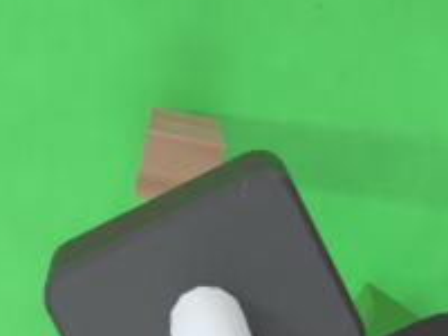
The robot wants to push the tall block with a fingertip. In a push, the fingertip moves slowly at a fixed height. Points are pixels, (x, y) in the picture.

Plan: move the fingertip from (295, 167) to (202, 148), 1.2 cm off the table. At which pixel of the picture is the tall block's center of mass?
(179, 154)

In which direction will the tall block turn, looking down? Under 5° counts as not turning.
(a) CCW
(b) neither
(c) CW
b
